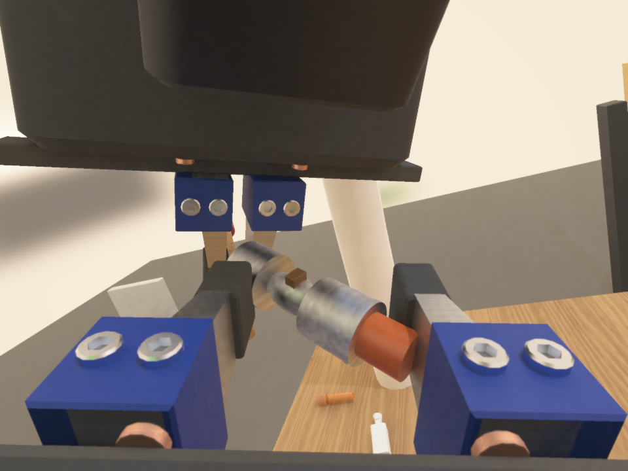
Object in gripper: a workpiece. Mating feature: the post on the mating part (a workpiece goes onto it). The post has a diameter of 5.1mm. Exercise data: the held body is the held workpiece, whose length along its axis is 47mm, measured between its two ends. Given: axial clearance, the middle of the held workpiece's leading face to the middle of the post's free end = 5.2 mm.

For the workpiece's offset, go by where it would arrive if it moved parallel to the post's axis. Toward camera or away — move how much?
29.3 mm away from the camera.
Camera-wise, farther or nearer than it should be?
Nearer
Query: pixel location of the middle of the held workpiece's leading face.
(245, 266)
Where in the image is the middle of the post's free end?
(247, 334)
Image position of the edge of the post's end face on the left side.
(239, 336)
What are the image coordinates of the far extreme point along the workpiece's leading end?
(249, 288)
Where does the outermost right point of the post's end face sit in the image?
(255, 332)
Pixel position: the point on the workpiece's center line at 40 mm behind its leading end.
(377, 339)
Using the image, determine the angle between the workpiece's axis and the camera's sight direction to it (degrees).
48°
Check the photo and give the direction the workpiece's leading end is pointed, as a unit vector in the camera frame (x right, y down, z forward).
[-0.76, -0.31, 0.56]
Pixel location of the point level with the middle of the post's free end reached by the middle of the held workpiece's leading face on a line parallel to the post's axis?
(242, 255)
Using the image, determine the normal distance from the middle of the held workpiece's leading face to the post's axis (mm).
29.6 mm
